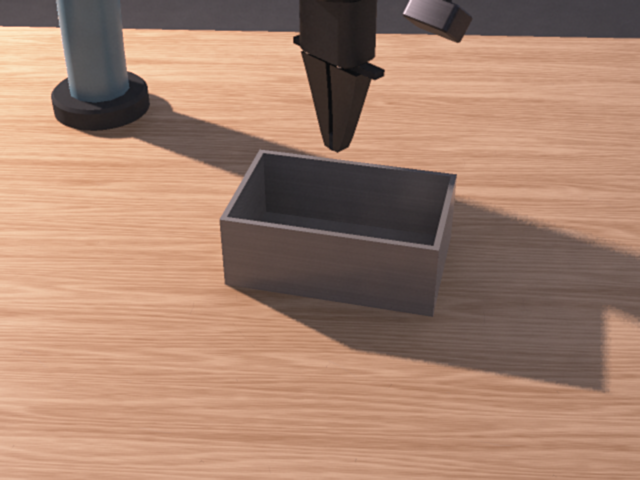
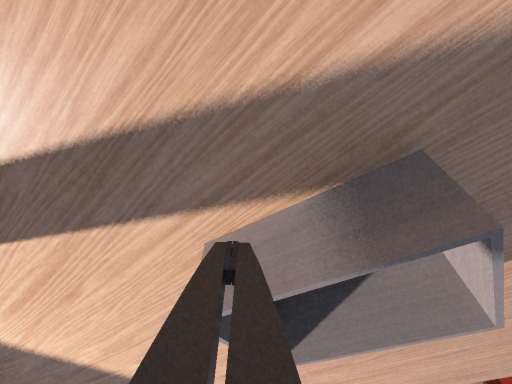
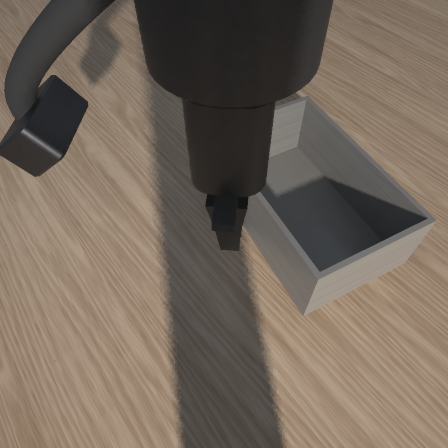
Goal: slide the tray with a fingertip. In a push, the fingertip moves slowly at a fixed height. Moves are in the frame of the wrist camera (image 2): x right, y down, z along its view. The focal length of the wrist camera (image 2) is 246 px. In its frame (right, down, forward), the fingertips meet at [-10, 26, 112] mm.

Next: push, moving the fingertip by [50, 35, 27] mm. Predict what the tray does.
It slides along with almost no turn.

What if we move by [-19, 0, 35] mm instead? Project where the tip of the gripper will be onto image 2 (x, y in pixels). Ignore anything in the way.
[207, 235]

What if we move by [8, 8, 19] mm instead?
[250, 256]

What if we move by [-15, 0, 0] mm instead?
[200, 249]

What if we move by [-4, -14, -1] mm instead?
[223, 219]

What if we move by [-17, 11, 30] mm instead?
[209, 256]

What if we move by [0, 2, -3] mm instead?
[232, 254]

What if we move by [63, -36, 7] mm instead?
[364, 171]
